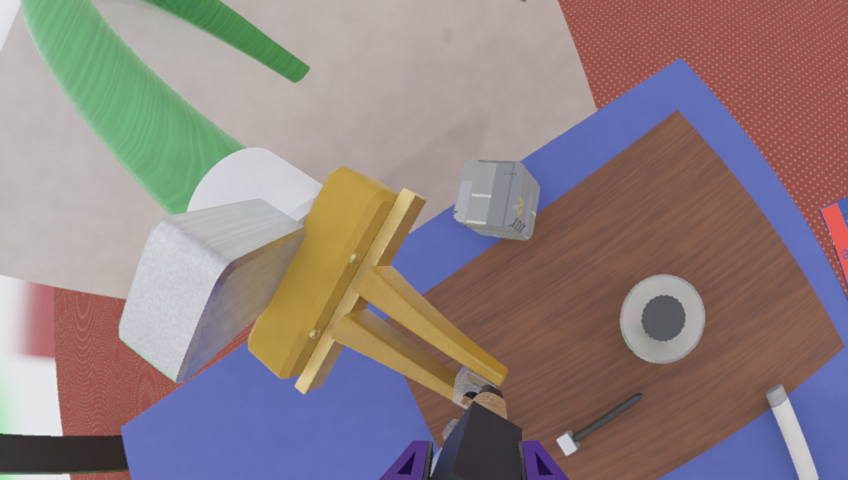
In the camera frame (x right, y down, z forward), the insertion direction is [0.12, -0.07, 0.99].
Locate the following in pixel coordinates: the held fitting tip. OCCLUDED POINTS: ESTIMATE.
(491, 393)
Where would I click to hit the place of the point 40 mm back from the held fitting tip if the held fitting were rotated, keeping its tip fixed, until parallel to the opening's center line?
(495, 465)
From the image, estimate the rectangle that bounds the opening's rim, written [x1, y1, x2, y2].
[462, 391, 486, 409]
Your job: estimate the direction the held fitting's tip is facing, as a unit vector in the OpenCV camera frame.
[0.22, -0.02, 0.98]
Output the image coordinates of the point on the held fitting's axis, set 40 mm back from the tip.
(478, 458)
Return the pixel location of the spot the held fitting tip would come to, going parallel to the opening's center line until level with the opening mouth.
(490, 381)
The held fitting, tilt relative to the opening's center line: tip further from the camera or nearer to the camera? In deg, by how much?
further, 3.0 degrees
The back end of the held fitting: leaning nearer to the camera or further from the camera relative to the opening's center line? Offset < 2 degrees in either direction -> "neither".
nearer
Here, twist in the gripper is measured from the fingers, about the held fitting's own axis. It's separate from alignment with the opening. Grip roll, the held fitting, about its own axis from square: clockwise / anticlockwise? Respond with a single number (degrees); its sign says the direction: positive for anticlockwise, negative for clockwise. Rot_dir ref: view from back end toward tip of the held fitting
-31.3
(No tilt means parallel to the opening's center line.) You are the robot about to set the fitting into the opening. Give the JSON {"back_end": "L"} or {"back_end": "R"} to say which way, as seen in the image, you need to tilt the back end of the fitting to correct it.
{"back_end": "R"}
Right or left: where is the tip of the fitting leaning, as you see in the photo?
right
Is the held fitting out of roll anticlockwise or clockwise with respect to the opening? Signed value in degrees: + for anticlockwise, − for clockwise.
0.4
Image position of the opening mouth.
(474, 400)
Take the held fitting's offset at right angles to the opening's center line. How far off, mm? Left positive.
-5.4 mm
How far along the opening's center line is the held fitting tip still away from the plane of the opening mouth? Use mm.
9.7 mm
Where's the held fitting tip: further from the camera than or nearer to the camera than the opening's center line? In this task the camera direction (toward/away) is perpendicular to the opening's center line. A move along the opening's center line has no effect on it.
nearer
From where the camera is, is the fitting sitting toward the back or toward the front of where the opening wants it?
front
